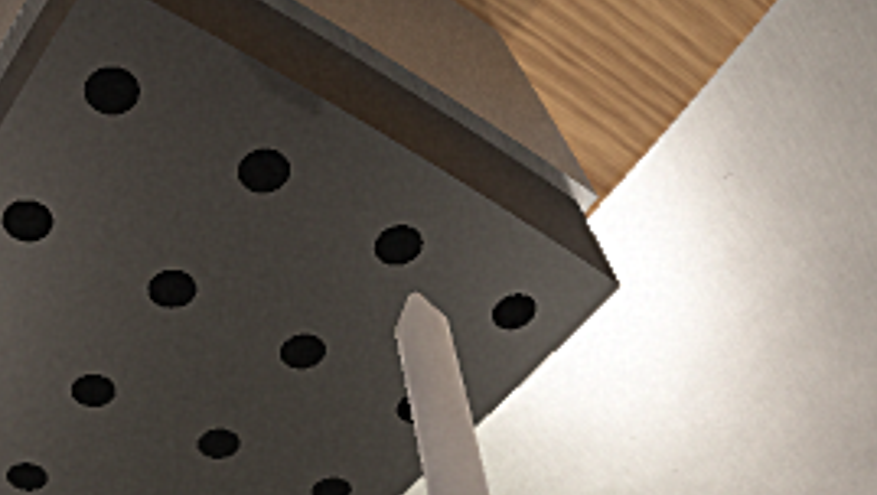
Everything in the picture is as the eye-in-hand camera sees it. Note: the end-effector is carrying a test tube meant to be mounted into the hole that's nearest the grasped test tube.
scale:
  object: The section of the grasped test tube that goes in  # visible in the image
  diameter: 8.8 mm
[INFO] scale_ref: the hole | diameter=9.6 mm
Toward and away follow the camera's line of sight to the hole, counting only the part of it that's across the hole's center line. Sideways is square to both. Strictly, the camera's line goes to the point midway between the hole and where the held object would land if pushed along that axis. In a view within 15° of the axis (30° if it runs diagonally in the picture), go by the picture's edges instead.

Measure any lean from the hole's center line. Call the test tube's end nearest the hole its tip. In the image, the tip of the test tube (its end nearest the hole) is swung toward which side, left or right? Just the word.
right

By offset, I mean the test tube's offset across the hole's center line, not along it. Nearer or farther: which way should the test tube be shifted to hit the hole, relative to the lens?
Farther

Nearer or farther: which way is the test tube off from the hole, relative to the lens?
Nearer

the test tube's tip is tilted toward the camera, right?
yes

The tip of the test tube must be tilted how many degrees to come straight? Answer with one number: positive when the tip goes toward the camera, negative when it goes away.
-2.2°
